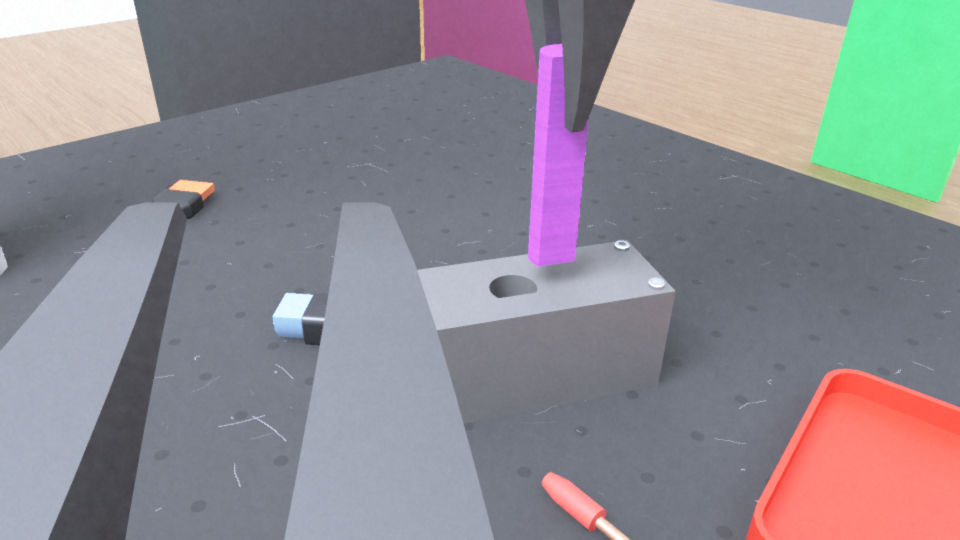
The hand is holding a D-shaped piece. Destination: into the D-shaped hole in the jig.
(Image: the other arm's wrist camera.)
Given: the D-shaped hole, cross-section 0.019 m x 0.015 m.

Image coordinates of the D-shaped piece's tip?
[551, 257]

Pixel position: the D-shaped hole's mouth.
[513, 287]

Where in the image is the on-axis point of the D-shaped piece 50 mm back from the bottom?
[560, 136]

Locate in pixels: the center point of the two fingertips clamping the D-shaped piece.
[561, 120]

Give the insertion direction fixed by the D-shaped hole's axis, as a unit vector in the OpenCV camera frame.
[-0.01, 0.85, 0.53]

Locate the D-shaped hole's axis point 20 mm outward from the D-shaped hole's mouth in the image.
[515, 243]

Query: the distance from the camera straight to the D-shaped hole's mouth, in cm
28.9 cm

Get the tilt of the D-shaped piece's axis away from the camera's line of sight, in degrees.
59°

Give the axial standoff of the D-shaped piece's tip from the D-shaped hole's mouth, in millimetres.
10.8 mm

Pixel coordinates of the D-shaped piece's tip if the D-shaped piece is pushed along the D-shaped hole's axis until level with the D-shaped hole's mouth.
[549, 280]

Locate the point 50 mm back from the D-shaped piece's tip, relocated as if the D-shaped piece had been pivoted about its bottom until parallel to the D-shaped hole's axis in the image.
[560, 136]

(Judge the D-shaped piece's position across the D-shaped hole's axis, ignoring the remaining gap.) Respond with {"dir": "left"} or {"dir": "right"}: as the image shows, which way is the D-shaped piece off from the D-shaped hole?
{"dir": "right"}

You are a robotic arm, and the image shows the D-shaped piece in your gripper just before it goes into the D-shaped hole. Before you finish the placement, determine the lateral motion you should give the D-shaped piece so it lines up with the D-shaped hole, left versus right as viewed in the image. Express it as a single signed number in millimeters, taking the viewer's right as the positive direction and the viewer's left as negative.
-14.3 mm

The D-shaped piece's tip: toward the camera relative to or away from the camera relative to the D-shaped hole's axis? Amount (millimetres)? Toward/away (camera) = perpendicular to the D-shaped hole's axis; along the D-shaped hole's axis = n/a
Away, 7.3 mm

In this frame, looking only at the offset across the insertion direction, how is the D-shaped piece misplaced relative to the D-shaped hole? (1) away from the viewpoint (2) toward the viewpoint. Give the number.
1

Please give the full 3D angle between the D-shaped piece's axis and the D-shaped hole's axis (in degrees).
0°
